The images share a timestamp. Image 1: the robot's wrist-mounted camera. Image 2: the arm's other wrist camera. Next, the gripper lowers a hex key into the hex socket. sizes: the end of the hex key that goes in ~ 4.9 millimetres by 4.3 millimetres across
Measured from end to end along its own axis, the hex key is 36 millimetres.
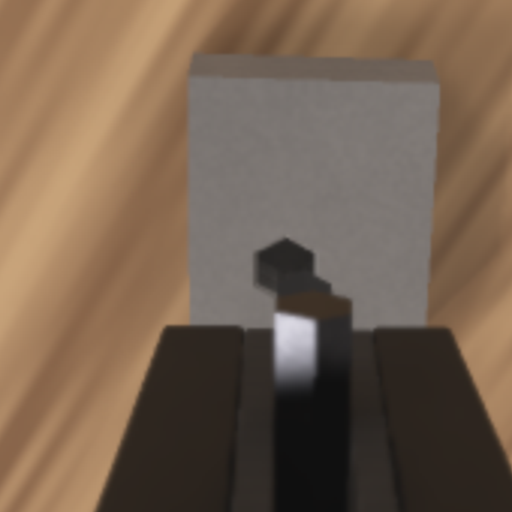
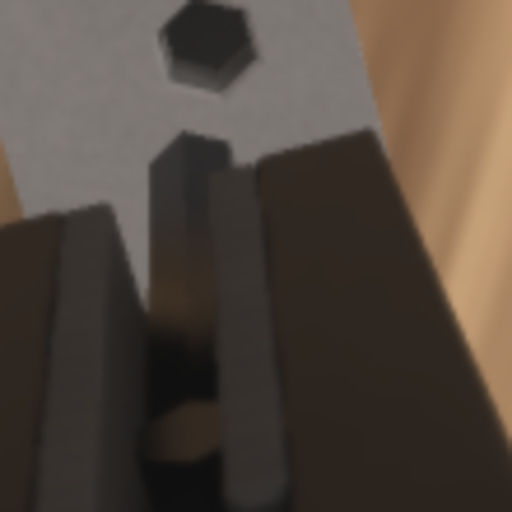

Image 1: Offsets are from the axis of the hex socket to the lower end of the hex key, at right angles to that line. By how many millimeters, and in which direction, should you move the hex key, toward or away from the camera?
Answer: 3 mm away from the camera
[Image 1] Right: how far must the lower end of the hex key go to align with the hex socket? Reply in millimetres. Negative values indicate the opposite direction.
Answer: -1
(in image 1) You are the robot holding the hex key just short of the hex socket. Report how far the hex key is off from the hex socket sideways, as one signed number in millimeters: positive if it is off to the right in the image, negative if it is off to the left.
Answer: +1 mm
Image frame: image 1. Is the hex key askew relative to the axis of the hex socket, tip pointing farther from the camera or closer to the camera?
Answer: farther
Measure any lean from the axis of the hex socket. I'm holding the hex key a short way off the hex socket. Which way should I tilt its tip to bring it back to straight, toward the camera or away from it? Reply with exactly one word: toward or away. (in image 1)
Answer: toward
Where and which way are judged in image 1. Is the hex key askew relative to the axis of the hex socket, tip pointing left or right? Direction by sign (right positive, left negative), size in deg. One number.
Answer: 0
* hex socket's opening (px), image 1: [286, 269]
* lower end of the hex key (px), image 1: [304, 297]
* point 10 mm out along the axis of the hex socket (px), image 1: [286, 317]
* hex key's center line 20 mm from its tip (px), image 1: [307, 398]
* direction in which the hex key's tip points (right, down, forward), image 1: [-0.08, -0.33, 0.94]
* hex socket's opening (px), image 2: [206, 47]
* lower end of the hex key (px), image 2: [195, 171]
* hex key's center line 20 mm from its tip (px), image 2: [202, 334]
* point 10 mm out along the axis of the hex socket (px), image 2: [205, 93]
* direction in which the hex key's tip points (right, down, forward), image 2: [-0.08, -0.33, 0.94]
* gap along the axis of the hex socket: 13 mm
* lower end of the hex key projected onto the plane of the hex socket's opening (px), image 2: [197, 105]
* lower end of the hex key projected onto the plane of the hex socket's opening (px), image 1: [302, 236]
